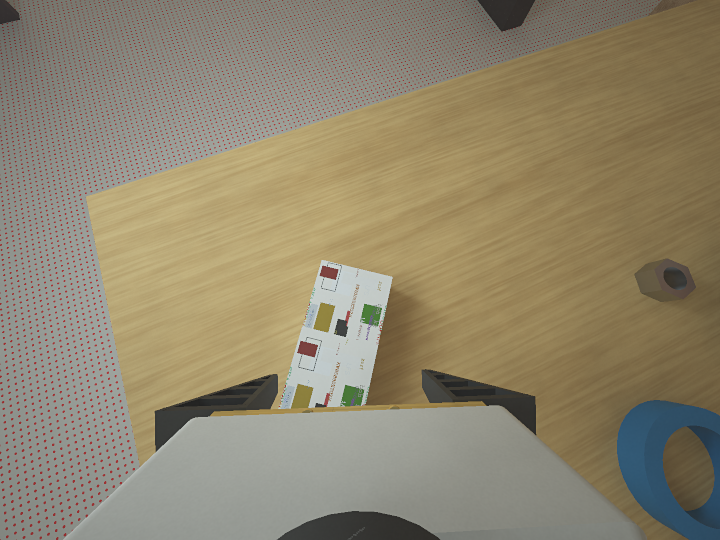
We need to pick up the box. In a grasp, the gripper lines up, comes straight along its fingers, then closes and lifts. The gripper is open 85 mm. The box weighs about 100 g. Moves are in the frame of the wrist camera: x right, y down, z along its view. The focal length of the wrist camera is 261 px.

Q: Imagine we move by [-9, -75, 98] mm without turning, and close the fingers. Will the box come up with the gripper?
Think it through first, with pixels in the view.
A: Open fingertips: [301, 261] and [389, 259]
Their height above the table: 34 mm
Way in: clear.
The fingers overlap it by 7 mm from their tips.
They meet a corner or a slope.
That's too steep for friction to hold.
Answer: No.

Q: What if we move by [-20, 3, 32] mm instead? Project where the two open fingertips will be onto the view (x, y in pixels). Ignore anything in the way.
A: [263, 368] and [383, 364]

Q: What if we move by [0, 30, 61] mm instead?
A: [301, 387] and [404, 383]
